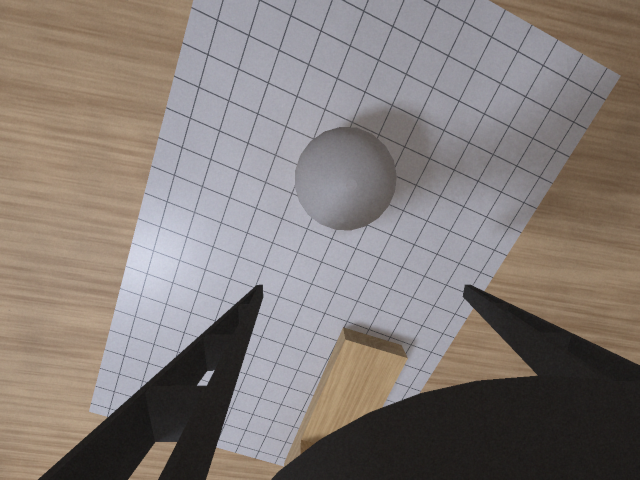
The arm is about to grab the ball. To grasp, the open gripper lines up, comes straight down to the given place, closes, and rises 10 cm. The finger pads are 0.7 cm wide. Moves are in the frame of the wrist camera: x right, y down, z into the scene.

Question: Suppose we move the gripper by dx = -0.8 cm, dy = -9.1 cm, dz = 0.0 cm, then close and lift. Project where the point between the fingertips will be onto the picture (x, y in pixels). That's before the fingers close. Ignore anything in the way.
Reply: (349, 121)

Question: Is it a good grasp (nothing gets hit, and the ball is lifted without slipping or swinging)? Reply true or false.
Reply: false

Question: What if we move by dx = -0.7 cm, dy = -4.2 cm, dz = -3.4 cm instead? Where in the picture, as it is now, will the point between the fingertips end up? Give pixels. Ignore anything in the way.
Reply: (361, 203)

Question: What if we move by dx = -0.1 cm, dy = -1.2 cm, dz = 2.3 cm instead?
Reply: (357, 264)

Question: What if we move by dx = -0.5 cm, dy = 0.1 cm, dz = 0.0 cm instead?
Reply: (354, 292)

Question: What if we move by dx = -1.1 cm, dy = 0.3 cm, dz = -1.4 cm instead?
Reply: (346, 302)

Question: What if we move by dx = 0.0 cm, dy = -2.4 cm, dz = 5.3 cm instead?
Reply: (352, 244)

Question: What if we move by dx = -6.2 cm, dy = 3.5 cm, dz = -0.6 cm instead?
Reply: (246, 362)

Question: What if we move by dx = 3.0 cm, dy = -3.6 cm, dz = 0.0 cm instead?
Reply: (419, 223)
